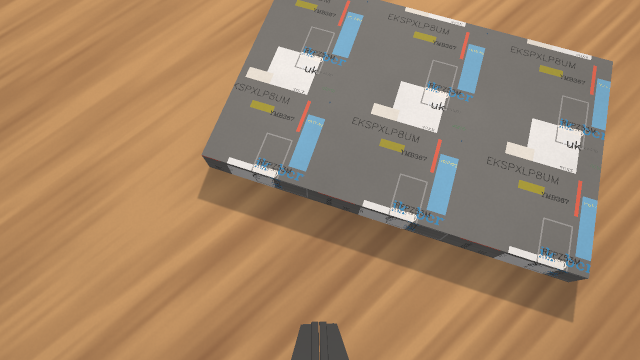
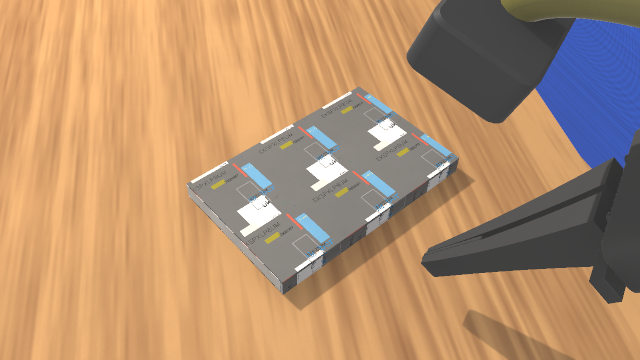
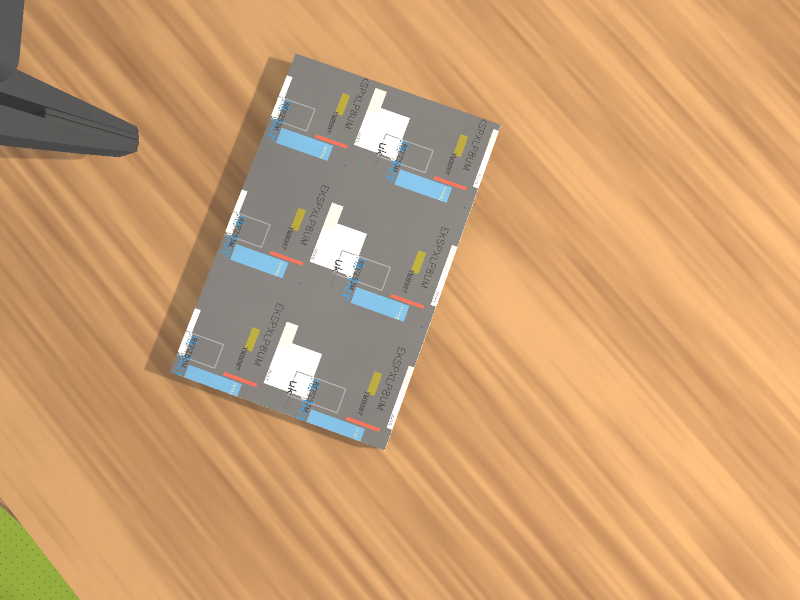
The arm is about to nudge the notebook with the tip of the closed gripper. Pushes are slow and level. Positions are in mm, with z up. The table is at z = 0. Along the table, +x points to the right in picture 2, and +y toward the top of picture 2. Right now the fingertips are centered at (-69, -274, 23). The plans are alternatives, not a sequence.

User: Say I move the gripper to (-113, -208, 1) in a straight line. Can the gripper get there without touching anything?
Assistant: No

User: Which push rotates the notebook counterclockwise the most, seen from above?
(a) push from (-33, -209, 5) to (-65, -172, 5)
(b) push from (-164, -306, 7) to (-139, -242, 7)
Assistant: (a)

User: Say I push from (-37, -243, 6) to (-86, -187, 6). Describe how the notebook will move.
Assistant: It slides, and turns counterclockwise by about 20° (seen from above).

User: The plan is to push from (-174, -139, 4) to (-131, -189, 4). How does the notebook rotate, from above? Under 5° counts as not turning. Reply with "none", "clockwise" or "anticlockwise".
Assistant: none

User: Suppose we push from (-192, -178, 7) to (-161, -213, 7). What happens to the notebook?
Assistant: It slides, and turns counterclockwise by about 20° (seen from above).
